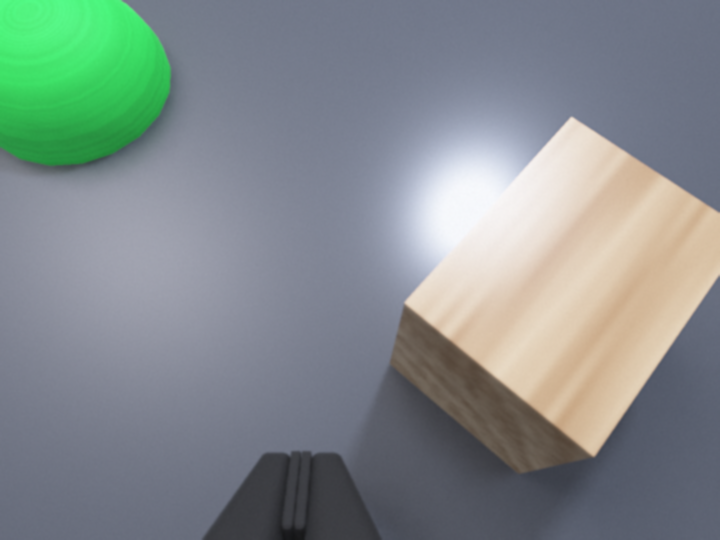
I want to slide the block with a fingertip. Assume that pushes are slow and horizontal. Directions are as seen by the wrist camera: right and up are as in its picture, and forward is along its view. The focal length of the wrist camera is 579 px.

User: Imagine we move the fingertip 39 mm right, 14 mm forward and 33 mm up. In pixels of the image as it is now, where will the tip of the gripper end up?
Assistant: (482, 309)

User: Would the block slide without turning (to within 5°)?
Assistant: No.

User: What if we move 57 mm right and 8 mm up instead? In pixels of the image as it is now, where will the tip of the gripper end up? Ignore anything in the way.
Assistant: (583, 436)

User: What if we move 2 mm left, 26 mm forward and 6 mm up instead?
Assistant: (307, 415)
